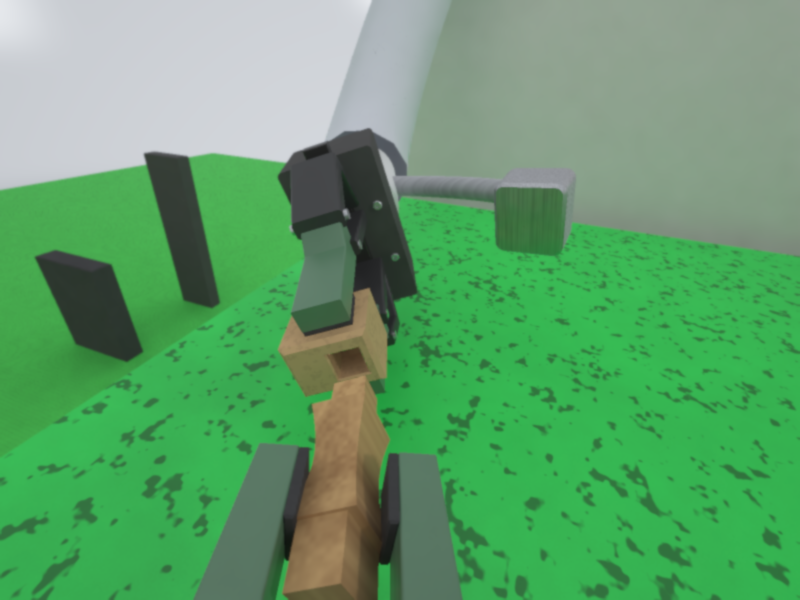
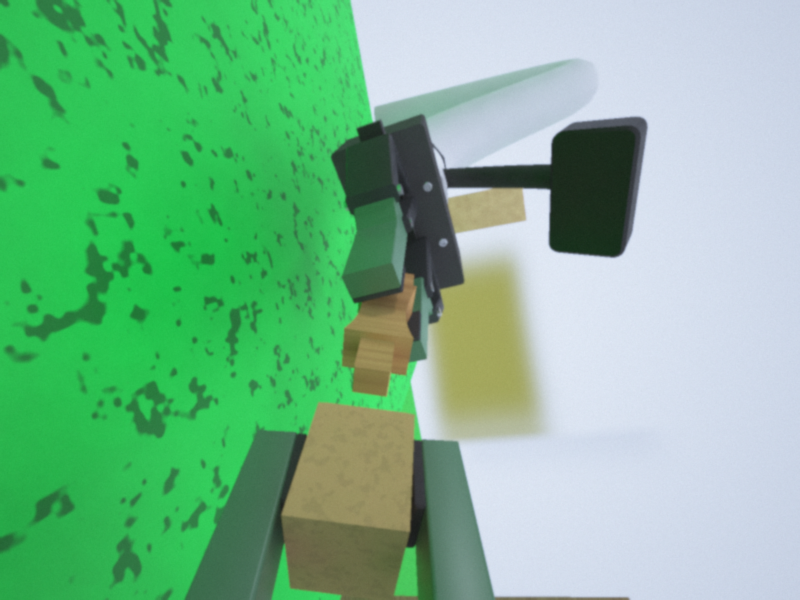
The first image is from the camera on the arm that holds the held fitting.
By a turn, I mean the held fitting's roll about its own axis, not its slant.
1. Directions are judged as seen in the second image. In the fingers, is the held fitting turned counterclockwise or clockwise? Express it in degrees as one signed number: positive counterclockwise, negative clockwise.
-25.4
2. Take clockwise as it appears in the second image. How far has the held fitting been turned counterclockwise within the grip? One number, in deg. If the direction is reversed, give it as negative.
-25.4
